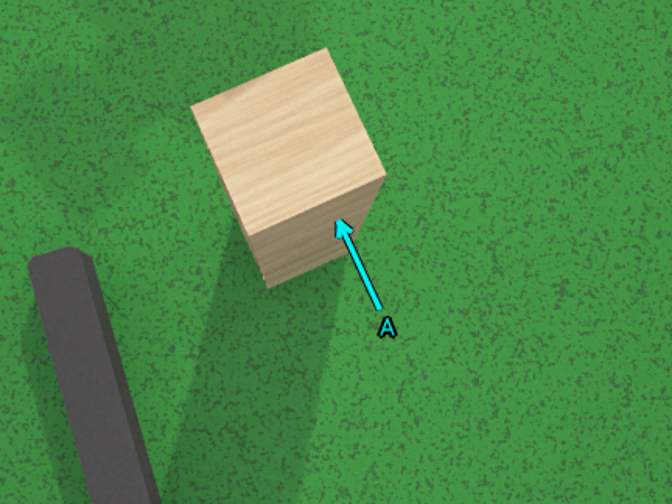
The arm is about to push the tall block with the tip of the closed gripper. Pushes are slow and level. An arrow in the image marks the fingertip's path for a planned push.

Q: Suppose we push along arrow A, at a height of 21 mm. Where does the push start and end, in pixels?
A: From (379, 308) to (339, 222)

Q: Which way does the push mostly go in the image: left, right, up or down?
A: up

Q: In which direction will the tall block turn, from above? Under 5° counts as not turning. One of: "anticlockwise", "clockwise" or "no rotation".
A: anticlockwise
